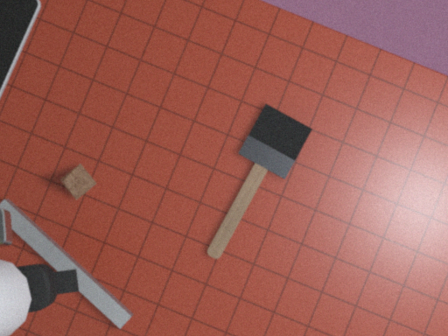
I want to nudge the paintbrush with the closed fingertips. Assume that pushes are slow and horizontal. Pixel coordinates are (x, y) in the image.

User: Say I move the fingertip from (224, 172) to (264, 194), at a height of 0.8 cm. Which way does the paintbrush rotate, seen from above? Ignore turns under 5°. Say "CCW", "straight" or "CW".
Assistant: CCW

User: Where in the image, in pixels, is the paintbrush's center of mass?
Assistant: (261, 166)

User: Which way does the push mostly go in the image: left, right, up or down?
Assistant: right
